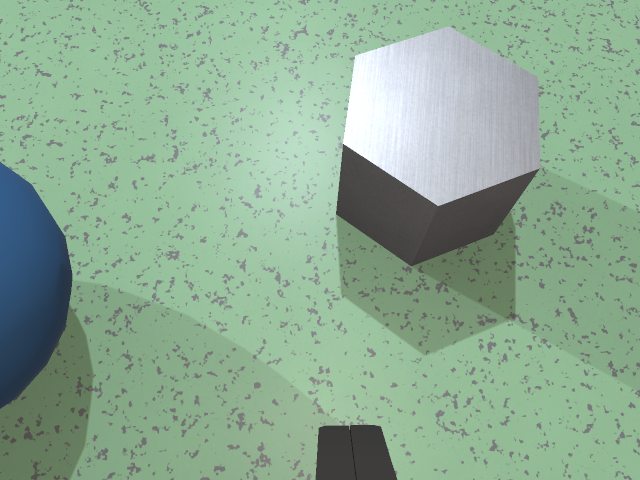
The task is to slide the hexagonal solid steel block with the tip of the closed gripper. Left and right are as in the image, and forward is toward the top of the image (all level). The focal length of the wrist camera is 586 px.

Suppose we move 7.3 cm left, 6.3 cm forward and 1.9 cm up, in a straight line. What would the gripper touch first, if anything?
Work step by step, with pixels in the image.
Path of the gripper's tip: [349, 431] to [49, 153]
Height above the table: 1.1 cm to 3.0 cm
After 7.4 cm, a finger hits the ball at [55, 287].
Answer: The ball

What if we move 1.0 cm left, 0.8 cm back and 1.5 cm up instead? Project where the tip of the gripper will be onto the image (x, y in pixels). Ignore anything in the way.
[305, 464]

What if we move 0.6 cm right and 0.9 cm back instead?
[377, 472]

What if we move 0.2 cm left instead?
[341, 431]

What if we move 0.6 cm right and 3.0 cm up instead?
[389, 412]
